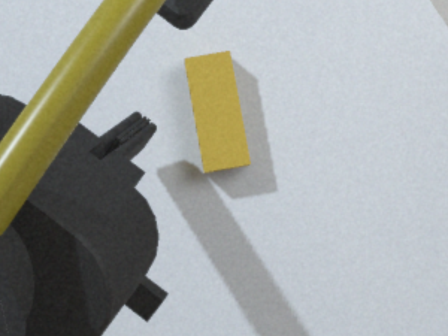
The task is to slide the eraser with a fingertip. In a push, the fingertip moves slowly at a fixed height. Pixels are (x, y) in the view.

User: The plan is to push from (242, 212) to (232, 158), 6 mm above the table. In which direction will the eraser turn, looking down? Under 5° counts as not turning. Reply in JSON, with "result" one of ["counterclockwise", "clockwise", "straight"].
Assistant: {"result": "straight"}
